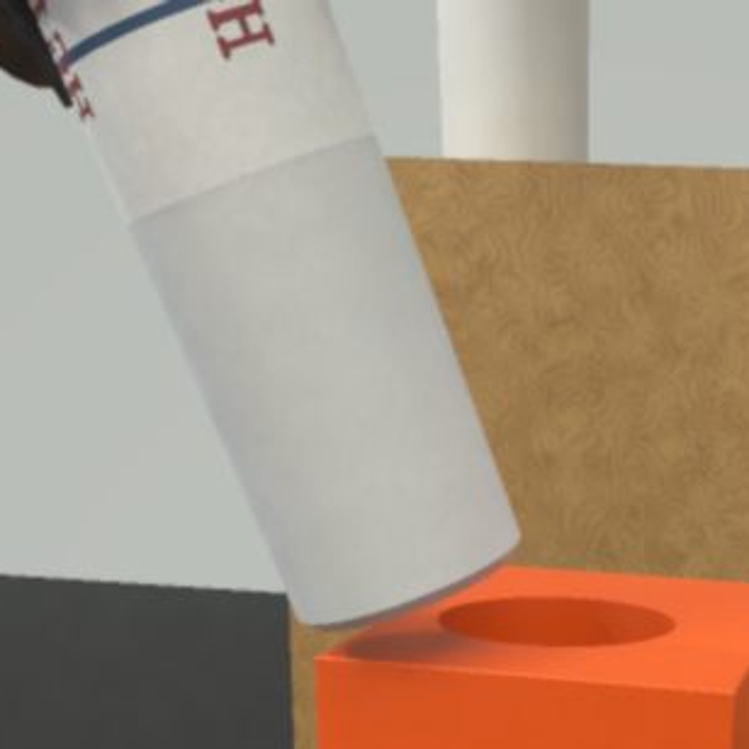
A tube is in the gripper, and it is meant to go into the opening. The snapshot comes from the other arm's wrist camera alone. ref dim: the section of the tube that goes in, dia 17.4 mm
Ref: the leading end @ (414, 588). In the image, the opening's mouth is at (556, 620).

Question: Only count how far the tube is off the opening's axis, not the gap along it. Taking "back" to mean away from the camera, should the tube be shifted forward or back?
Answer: back

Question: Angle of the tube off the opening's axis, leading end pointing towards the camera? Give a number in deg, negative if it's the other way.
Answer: -2

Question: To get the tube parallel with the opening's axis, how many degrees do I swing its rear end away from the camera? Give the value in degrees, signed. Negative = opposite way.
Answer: 2

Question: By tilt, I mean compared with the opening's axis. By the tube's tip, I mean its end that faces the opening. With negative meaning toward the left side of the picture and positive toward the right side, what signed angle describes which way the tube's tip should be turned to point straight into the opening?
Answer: -21°

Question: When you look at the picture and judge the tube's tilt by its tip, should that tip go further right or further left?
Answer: The tip should go further left.

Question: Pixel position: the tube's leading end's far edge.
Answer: (417, 565)

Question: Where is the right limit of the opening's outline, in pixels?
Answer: (675, 622)

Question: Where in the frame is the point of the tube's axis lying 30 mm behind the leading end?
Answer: (244, 161)

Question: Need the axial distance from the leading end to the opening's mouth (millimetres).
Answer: 4 mm

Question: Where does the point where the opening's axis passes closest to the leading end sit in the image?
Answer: (557, 567)

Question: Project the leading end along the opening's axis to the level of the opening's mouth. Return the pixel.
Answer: (415, 645)
